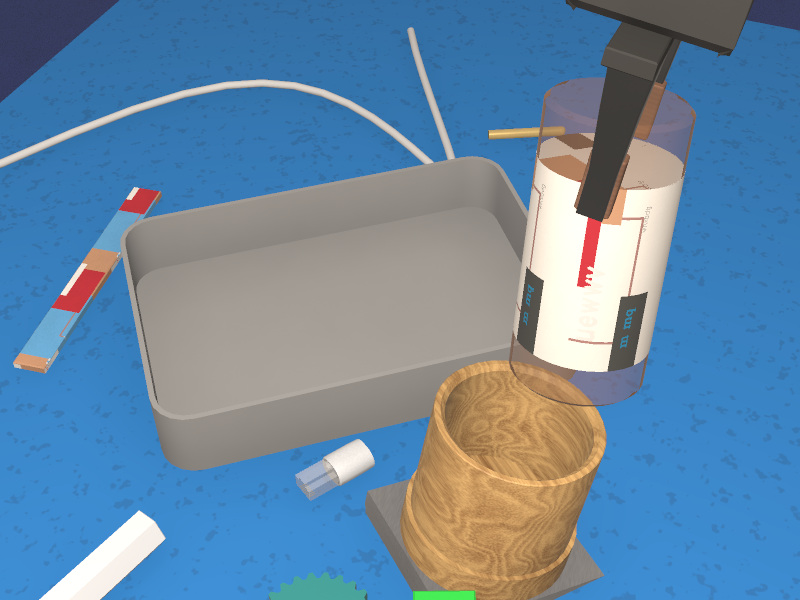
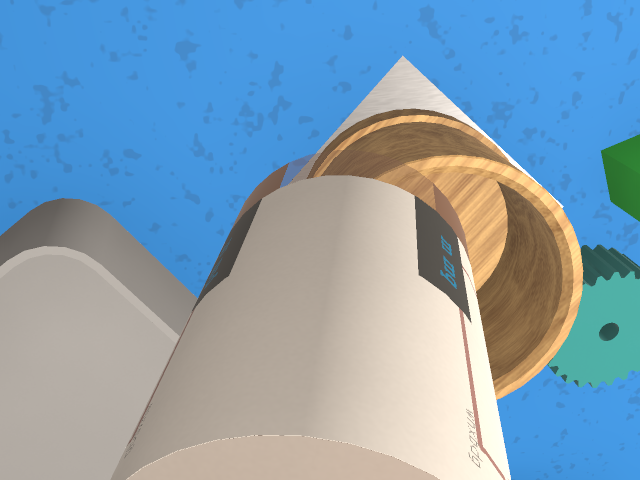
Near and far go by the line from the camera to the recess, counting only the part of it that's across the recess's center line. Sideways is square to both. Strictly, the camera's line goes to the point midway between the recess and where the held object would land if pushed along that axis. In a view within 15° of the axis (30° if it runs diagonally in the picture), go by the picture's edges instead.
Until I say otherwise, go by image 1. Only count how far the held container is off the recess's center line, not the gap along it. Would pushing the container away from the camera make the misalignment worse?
Yes
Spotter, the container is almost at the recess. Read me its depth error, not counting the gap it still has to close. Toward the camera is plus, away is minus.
-24.4 mm
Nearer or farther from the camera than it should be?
farther
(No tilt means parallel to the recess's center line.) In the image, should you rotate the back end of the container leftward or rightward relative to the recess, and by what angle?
Rightward, 8°
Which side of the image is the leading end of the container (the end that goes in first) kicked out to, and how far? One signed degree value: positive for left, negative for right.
-8°
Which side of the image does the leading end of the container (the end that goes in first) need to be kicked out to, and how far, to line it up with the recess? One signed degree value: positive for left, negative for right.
8°
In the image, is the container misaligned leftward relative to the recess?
No
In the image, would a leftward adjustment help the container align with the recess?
Yes
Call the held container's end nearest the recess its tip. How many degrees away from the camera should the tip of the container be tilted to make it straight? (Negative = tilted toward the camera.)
8°
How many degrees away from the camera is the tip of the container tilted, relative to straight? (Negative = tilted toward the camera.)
-8°
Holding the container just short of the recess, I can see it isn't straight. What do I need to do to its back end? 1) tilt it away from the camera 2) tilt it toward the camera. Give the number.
2
